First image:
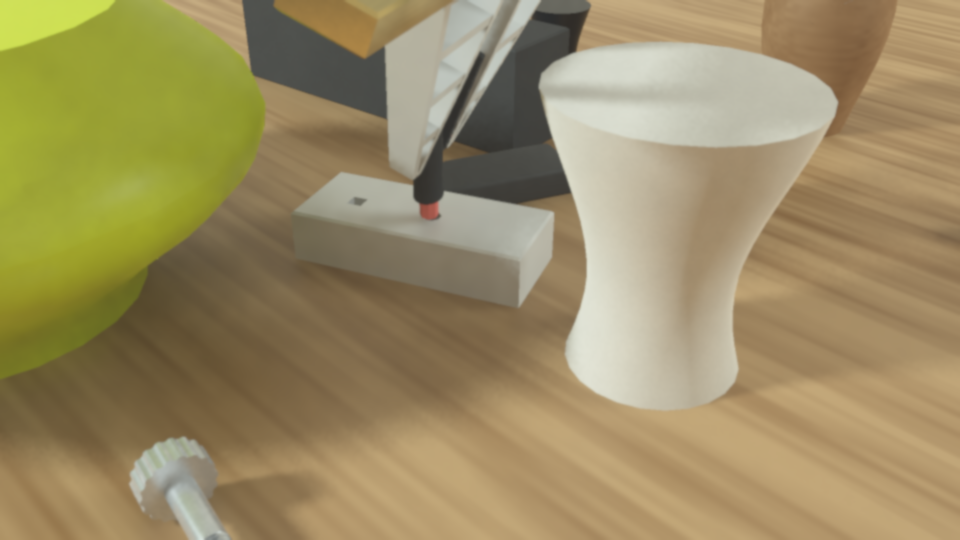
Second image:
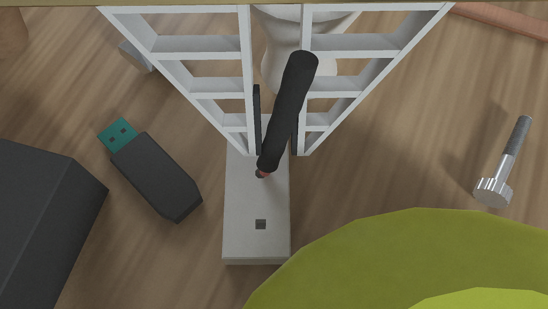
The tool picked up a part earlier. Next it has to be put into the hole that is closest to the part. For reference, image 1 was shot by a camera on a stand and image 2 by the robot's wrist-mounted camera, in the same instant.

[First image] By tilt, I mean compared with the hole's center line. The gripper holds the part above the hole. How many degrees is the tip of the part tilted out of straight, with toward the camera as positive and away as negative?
-12°

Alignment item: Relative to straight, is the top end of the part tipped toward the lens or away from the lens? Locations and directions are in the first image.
The top end is tipped 12° toward the lens.

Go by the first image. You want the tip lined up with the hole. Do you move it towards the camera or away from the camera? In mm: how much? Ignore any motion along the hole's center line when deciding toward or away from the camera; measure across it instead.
Away, 1.2 mm

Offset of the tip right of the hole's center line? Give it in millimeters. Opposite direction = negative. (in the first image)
-0.5
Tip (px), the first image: (429, 214)
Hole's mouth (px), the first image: (431, 215)
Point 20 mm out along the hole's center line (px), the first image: (429, 129)
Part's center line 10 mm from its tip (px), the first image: (428, 177)
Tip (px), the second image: (264, 171)
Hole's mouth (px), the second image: (261, 173)
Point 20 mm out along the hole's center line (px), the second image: (258, 148)
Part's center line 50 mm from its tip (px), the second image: (296, 80)
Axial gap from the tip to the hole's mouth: 1.1 mm
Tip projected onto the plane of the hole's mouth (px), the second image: (264, 172)
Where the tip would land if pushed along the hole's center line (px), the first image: (429, 218)
